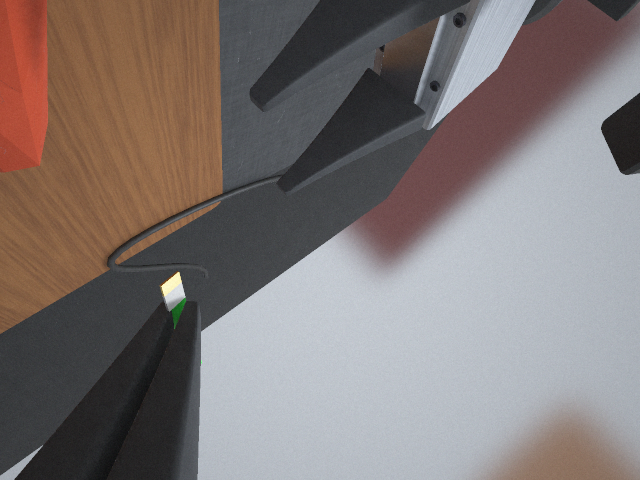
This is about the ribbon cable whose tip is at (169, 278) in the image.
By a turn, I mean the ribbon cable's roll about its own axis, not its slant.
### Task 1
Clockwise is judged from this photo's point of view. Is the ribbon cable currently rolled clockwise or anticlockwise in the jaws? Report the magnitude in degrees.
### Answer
clockwise, 28 degrees
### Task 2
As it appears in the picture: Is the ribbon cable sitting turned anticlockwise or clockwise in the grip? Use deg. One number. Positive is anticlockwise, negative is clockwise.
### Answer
-28
